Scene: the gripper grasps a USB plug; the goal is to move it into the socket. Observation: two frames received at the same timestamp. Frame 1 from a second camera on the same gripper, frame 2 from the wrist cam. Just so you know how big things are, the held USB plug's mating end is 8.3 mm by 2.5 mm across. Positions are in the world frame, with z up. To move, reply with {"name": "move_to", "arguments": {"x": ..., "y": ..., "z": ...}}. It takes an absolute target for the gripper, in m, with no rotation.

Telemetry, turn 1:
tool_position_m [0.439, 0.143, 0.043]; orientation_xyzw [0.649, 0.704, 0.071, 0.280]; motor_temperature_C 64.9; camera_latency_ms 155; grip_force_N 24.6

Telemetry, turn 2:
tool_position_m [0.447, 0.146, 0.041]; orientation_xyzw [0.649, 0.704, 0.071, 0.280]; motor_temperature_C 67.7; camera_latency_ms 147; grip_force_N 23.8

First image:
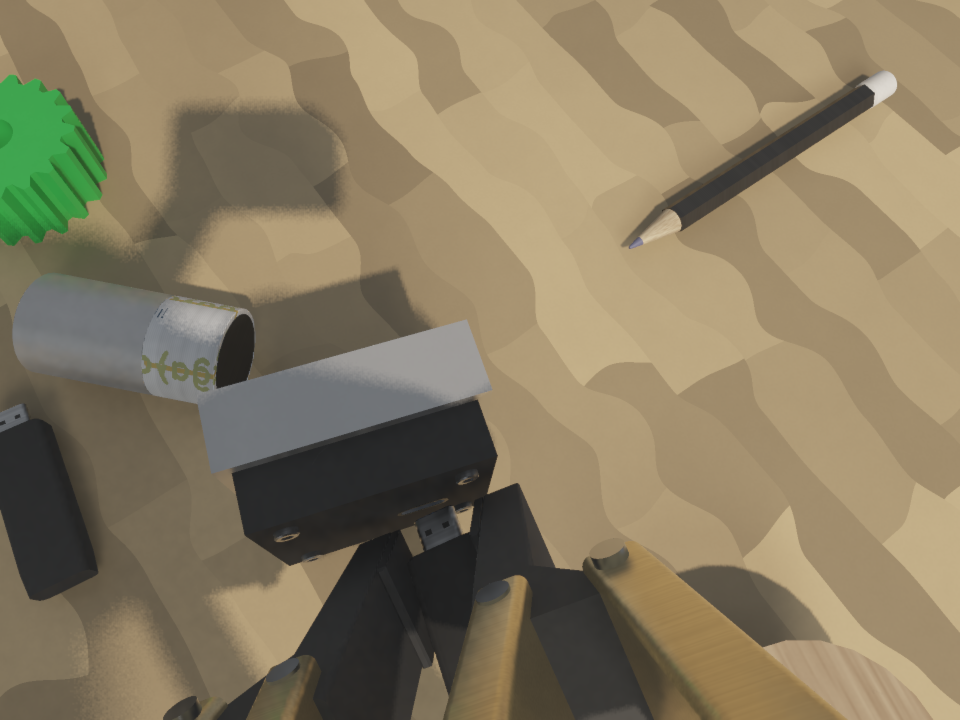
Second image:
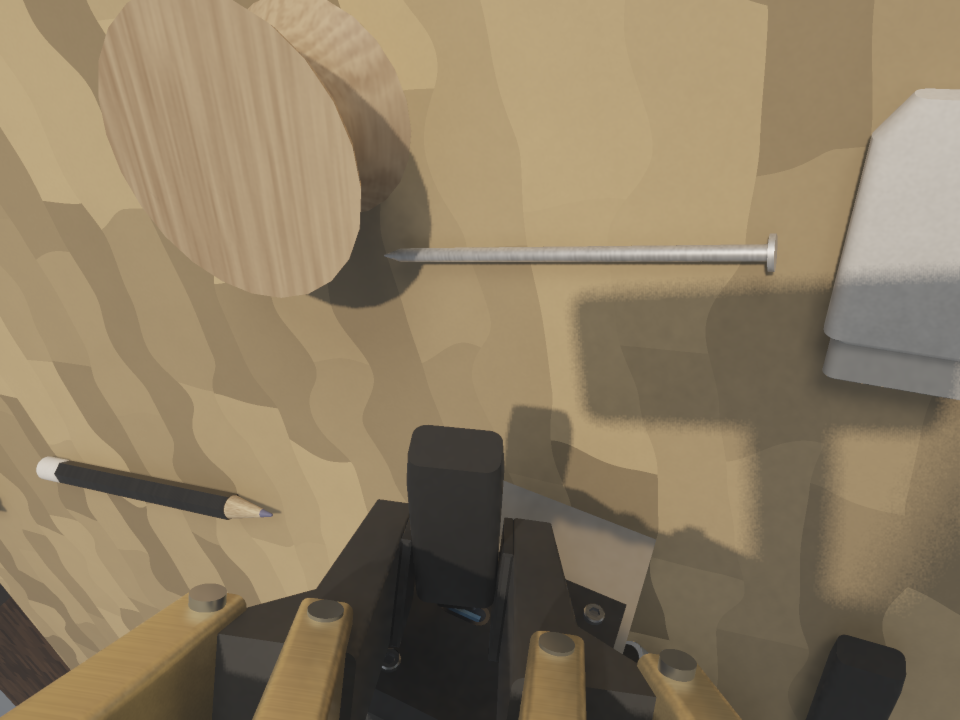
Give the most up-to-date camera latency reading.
147 ms
